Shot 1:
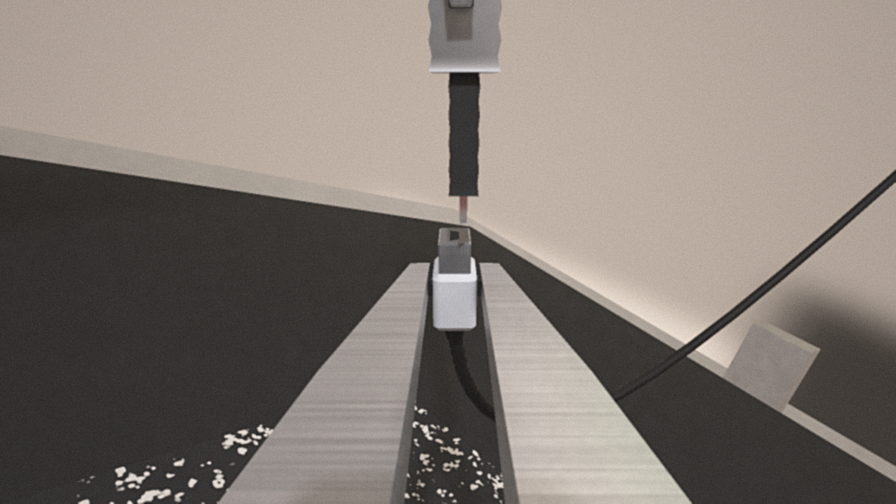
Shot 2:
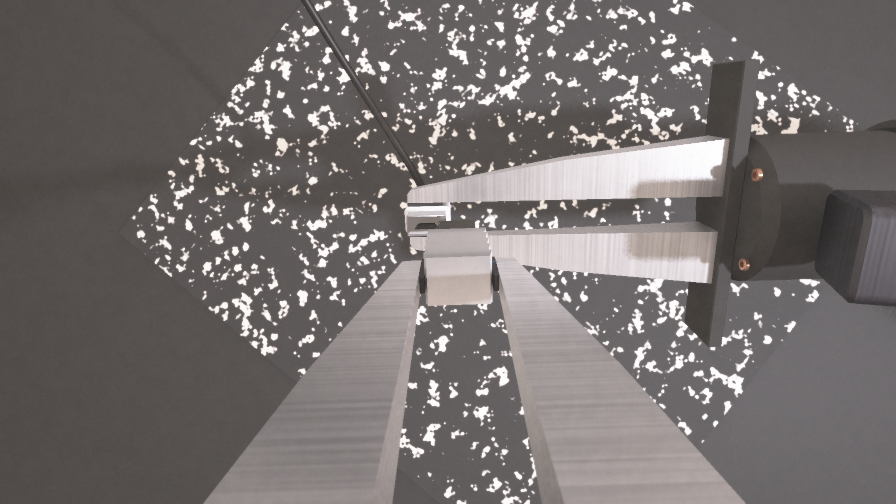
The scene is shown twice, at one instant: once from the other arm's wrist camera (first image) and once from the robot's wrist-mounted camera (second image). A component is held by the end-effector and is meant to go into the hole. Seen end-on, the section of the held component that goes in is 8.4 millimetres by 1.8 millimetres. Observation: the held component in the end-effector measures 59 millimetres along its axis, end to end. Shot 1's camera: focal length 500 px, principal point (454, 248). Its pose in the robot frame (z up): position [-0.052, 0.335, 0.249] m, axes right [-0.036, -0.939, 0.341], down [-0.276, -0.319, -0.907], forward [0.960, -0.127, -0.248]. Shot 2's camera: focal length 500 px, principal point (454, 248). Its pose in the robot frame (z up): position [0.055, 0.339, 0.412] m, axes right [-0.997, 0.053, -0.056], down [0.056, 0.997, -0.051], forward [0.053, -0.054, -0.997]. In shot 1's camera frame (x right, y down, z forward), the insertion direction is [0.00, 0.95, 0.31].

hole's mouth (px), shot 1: (454, 235)
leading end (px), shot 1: (463, 220)
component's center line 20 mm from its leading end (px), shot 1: (463, 133)
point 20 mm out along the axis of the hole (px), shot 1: (454, 159)
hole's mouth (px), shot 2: (426, 226)
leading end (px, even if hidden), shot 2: (456, 224)
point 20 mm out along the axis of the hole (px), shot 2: (423, 240)
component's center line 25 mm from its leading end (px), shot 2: (457, 243)
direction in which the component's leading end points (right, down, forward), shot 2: [0.00, -0.29, 0.96]
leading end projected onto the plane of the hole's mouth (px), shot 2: (456, 220)
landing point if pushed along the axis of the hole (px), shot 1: (462, 249)

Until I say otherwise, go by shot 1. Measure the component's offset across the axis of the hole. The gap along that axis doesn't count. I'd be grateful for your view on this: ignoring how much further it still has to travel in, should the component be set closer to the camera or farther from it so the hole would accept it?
farther

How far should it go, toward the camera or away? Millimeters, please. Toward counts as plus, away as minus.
-12 mm

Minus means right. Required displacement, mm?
2 mm

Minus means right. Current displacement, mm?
-2 mm

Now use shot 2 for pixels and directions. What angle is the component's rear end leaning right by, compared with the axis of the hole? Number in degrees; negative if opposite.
0
